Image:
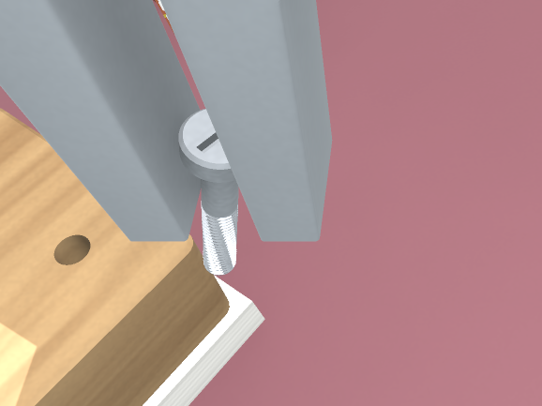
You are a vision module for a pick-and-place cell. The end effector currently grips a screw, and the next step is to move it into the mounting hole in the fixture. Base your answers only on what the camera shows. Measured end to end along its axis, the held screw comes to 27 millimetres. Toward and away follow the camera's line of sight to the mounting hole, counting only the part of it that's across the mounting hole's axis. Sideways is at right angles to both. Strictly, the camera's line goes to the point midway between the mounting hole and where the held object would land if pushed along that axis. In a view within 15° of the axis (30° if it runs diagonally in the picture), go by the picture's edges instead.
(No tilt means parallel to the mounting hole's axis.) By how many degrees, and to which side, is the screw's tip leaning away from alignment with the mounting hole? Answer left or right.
10.7 degrees, left
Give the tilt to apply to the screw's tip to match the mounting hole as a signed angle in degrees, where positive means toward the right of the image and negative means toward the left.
+10.7°
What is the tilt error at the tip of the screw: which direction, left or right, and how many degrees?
Left, 10.7°
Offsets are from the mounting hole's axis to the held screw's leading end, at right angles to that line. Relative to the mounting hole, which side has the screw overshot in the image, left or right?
Right
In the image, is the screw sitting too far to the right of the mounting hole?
Yes
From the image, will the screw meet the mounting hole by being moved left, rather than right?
Yes
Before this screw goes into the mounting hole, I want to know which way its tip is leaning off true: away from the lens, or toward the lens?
Away from the lens
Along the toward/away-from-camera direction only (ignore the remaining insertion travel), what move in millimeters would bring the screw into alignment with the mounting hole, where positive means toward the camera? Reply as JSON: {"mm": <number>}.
{"mm": -22.1}
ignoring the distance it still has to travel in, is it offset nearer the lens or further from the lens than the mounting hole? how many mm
nearer the lens, 22.1 mm
